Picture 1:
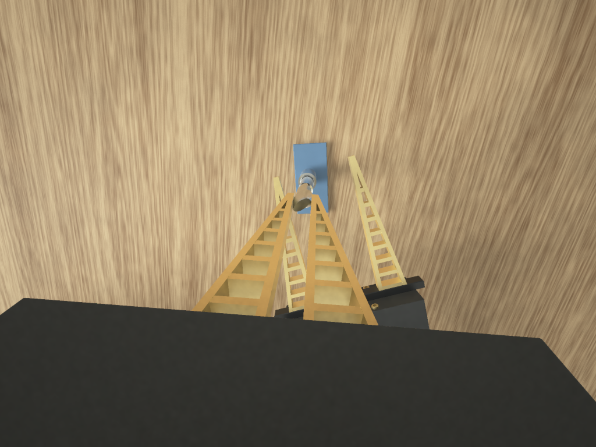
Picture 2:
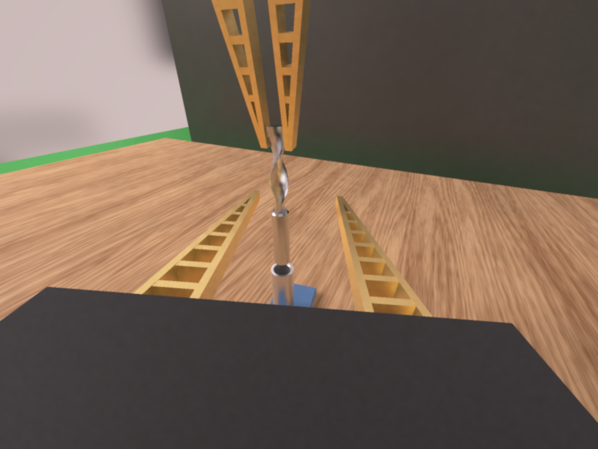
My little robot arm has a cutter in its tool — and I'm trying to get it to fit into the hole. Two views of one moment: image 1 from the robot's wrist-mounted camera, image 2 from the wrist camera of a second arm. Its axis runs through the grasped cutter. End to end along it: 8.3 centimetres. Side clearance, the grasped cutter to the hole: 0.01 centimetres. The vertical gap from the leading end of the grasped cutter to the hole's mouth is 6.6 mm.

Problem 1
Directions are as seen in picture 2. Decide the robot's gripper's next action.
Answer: It's lined up and straight, so push it straight in.
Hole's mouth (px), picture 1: (307, 182)
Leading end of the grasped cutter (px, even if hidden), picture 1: (307, 183)
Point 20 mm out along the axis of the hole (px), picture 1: (306, 185)
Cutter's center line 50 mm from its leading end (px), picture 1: (304, 193)
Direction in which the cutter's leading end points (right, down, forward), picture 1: [0.05, -0.30, 0.95]
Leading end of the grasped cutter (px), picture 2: (282, 261)
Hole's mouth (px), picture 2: (282, 269)
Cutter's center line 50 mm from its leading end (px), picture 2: (279, 189)
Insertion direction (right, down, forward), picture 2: [-0.01, 0.86, 0.52]
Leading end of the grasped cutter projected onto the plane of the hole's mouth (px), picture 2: (282, 268)
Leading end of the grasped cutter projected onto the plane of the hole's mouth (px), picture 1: (307, 181)
